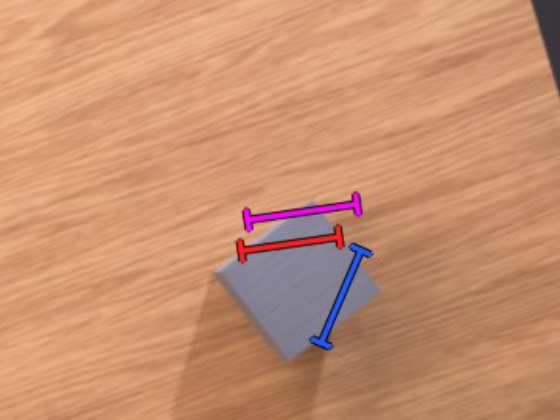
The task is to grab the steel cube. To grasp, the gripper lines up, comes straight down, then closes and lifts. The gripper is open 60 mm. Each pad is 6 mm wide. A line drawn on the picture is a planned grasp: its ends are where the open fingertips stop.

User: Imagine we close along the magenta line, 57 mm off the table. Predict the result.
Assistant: It slips out as the fingers close.
